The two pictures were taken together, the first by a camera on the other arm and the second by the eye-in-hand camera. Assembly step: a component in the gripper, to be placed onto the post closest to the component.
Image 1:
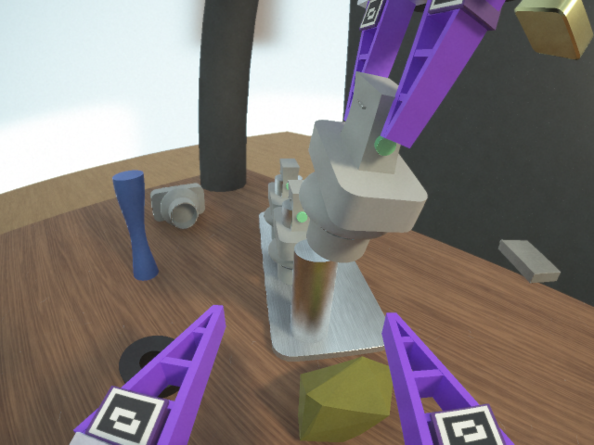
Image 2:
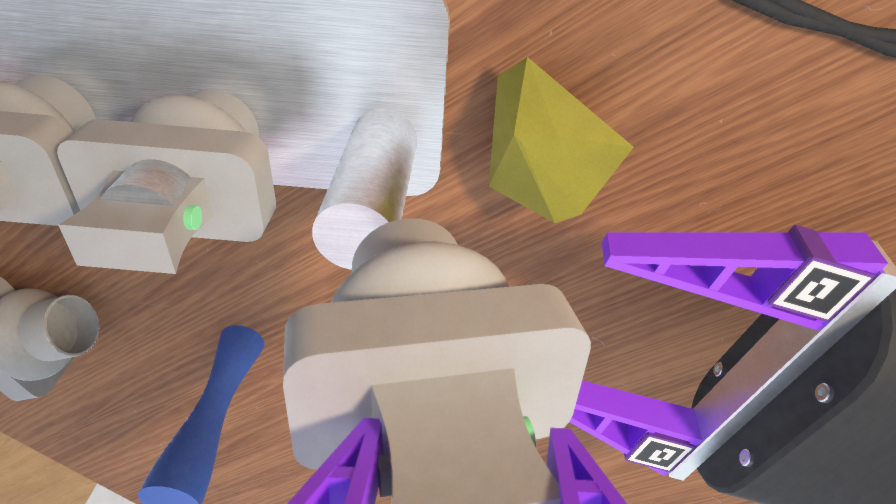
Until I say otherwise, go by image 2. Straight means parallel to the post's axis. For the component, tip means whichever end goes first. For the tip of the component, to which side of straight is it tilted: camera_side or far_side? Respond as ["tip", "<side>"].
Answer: ["tip", "far_side"]

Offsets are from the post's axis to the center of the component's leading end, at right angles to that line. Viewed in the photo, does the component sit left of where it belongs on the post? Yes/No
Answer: No

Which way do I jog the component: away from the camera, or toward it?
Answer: away

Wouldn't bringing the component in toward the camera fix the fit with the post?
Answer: No

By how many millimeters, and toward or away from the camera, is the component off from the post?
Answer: 7.8 mm toward the camera.

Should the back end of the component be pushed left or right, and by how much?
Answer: Left, 14°

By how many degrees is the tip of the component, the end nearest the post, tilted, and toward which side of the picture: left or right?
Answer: 14° to the left

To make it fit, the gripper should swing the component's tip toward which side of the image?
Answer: Right
